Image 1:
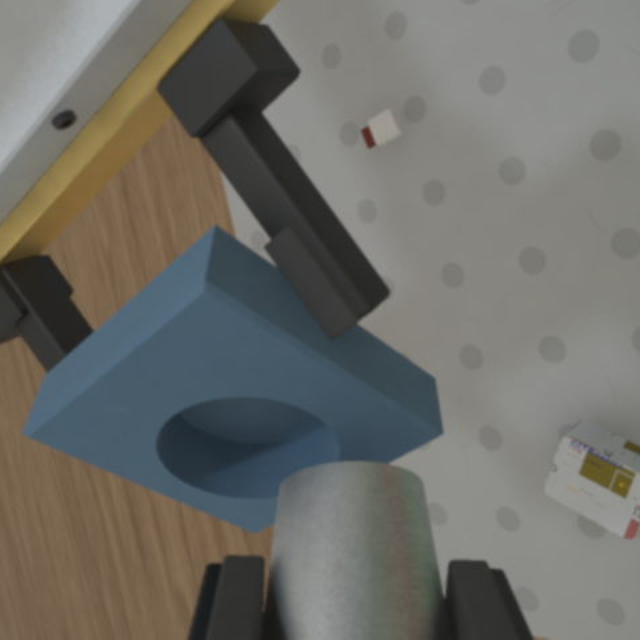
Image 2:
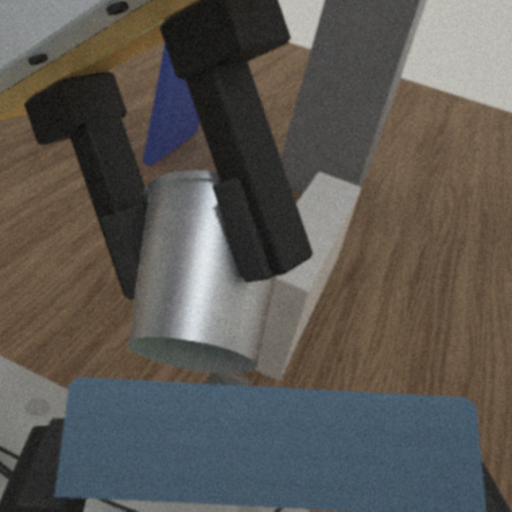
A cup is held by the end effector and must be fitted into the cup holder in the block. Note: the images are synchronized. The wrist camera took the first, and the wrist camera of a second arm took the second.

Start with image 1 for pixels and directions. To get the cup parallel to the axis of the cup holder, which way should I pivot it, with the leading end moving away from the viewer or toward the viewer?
away
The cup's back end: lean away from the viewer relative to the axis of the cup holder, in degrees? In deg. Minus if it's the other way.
9
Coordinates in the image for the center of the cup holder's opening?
(248, 452)
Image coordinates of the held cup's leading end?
(351, 489)
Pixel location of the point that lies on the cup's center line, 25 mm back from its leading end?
(355, 618)
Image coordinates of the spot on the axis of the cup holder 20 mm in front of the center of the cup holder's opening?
(240, 539)
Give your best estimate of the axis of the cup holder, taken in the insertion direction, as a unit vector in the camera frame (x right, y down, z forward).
[-0.02, -0.68, 0.73]
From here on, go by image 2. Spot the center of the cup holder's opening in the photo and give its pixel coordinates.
(265, 398)
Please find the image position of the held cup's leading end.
(192, 356)
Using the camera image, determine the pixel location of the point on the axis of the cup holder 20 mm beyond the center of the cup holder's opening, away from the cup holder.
(267, 302)
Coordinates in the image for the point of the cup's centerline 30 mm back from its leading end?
(212, 238)
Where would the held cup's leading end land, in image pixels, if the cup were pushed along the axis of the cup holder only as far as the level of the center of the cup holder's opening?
(189, 398)
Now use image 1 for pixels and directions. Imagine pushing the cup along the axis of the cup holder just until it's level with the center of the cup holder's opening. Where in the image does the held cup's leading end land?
(350, 452)
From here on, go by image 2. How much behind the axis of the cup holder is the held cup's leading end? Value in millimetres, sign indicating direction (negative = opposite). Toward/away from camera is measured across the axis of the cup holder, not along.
15.5
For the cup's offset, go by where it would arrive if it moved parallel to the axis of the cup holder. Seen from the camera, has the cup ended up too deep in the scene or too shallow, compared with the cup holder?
Too deep
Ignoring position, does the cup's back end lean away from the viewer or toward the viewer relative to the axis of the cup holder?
away
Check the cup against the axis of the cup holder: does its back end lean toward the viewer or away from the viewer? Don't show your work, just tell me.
away
